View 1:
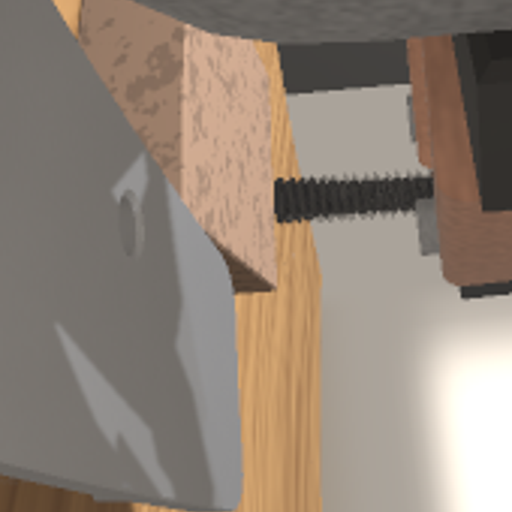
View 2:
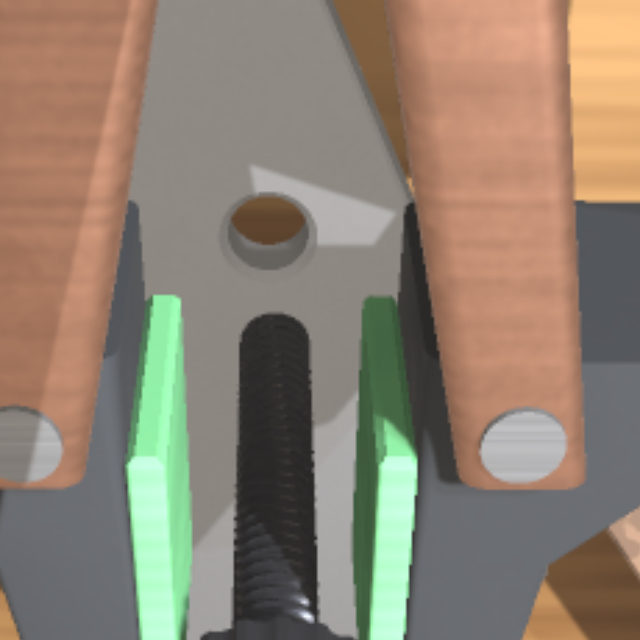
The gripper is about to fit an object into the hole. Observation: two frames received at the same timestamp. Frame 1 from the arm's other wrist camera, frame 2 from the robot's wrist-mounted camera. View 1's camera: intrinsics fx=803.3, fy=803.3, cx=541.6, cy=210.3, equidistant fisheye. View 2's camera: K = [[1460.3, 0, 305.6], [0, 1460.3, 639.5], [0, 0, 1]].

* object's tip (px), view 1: [276, 201]
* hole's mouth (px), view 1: [131, 225]
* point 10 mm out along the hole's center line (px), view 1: [205, 218]
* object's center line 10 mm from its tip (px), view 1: [356, 197]
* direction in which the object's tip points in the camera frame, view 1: [-0.98, 0.05, -0.19]
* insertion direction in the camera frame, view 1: [-0.98, 0.09, -0.15]
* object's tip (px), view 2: [275, 340]
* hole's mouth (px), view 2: [268, 238]
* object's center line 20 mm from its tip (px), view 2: [275, 498]
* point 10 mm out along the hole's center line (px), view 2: [268, 293]
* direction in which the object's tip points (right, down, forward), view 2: [-0.02, -0.72, 0.69]
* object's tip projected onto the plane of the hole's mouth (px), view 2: [274, 227]
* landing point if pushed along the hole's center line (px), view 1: [130, 215]
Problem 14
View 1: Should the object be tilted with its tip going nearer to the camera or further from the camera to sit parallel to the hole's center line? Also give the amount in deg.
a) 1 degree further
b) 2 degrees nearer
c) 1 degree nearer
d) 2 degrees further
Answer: d
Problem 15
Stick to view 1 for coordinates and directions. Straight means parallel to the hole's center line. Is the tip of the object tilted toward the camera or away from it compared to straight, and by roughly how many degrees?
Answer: Toward the camera, 2°
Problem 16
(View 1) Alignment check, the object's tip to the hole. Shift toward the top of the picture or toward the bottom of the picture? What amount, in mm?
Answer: down, 1.2 mm
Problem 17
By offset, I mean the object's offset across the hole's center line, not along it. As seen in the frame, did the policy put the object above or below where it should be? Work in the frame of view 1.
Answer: Above
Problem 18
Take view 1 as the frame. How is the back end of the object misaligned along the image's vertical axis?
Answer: Tilted down
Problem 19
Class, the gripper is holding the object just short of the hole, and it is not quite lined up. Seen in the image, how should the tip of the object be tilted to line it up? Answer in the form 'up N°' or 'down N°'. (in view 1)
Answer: down 2°
